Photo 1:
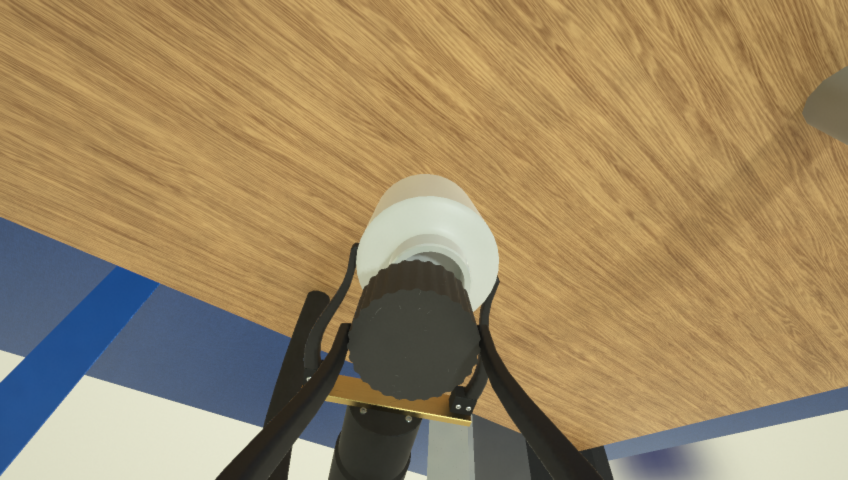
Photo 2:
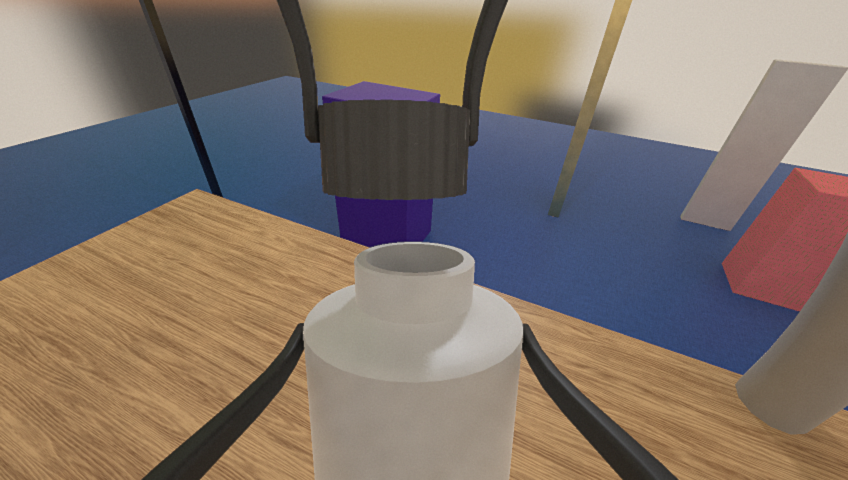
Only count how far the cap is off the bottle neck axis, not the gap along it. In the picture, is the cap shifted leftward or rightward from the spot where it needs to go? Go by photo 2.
It's shifted leftward.

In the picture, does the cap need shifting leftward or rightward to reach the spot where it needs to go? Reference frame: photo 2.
It needs shifting rightward.

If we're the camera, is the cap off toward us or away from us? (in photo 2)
toward us

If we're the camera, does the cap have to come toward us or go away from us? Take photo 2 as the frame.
away from us

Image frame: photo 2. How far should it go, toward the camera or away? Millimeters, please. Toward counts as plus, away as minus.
-1.9 mm
